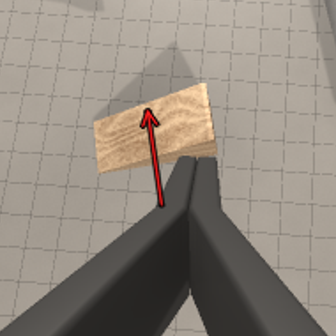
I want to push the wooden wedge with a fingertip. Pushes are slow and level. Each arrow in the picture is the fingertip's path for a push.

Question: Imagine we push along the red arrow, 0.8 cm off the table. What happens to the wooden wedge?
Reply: It slides, and turns clockwise by about 60° (seen from above).
